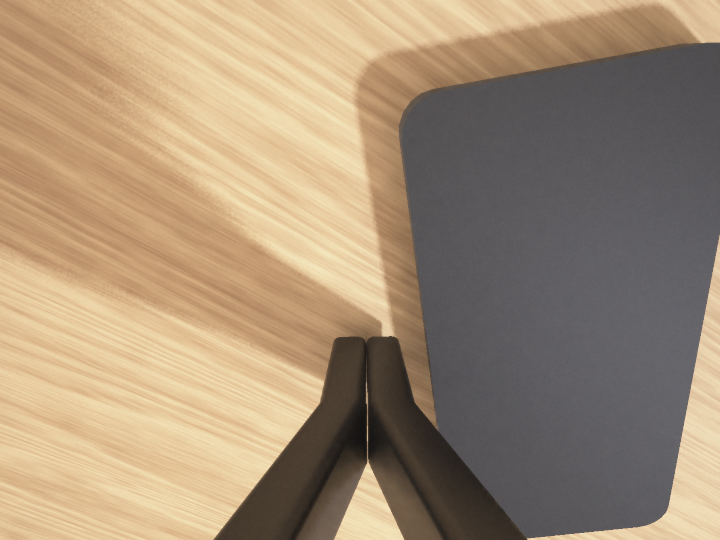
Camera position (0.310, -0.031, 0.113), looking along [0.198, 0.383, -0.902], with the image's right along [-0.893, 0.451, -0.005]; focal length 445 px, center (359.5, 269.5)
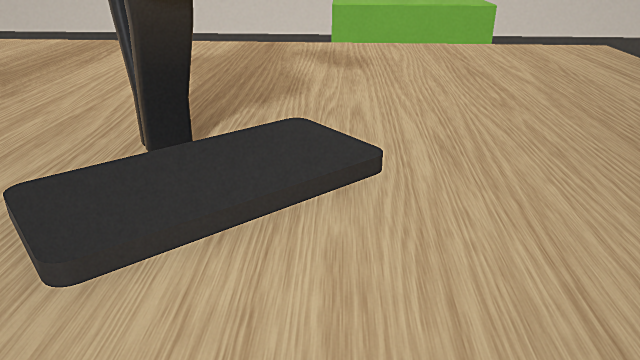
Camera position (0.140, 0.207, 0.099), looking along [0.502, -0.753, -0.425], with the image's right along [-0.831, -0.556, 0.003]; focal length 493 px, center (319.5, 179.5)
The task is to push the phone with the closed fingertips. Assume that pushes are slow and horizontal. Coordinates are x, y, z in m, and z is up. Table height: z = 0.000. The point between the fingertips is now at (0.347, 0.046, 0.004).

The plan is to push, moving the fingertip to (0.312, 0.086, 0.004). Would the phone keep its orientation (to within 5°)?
No
